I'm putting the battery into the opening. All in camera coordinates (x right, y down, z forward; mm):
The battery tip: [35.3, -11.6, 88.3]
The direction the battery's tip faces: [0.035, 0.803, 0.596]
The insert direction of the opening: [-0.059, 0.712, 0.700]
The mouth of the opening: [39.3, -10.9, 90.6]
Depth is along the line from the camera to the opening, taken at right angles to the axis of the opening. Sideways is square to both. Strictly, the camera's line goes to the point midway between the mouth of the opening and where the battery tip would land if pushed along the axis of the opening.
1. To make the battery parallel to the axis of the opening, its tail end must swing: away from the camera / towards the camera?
Towards

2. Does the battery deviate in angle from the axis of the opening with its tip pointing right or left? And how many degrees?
9 degrees right

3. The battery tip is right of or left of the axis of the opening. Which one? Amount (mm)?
3.0 mm left

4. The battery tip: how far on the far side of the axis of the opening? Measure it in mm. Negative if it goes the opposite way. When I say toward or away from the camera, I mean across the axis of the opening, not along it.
-3.1
